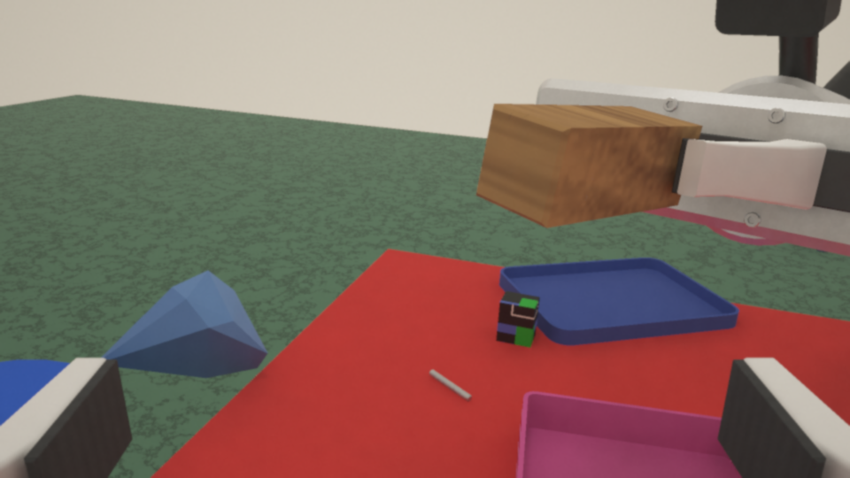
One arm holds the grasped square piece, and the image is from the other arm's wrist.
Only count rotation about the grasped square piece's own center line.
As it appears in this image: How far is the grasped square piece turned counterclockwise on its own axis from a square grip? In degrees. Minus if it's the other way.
-7
